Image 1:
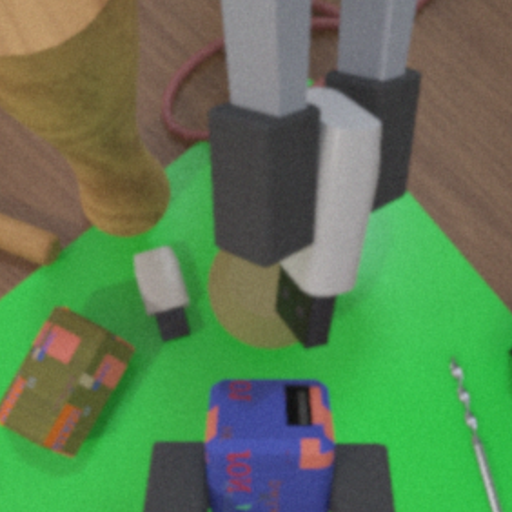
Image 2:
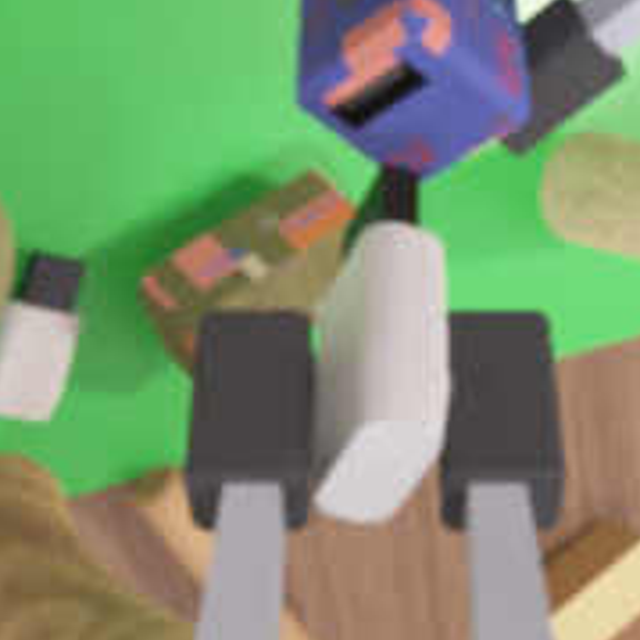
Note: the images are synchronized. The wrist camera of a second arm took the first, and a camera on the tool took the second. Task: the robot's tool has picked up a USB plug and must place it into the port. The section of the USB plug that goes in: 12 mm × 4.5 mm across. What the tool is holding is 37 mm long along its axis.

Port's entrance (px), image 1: (298, 404)
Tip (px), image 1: (300, 327)
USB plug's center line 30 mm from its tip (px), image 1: (326, 155)
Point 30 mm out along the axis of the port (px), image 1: (304, 257)
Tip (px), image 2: (380, 203)
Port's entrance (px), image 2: (378, 96)
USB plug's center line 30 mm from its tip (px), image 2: (377, 416)
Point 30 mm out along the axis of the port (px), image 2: (380, 296)
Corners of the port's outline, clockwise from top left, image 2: (327, 110), (404, 58), (432, 81), (355, 131)
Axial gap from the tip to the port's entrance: 16.9 mm
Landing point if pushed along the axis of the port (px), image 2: (379, 96)
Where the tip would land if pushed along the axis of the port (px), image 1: (297, 404)
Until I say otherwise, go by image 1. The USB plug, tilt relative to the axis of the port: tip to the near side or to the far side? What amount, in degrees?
Far side, 3°
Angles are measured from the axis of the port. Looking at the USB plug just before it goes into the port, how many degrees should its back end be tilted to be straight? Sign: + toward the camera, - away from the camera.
-3°
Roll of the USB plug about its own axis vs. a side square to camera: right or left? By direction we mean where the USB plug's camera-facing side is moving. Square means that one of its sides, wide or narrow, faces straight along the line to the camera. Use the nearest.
Right
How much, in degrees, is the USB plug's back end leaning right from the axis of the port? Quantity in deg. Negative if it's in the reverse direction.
+5
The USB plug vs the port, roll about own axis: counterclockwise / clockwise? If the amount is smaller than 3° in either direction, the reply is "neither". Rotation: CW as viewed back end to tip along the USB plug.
Counterclockwise
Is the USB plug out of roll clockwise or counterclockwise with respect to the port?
Counterclockwise
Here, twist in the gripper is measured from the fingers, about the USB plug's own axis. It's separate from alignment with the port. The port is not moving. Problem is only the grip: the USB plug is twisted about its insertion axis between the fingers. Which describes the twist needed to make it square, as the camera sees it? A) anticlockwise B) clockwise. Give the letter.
A
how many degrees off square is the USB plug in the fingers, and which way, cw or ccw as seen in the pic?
23° cw
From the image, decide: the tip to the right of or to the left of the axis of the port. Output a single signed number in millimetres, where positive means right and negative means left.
-0.2
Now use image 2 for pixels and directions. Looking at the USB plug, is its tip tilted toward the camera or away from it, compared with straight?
away
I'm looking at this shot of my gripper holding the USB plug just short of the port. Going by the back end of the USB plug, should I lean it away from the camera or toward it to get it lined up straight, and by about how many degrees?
Away from the camera, 6°
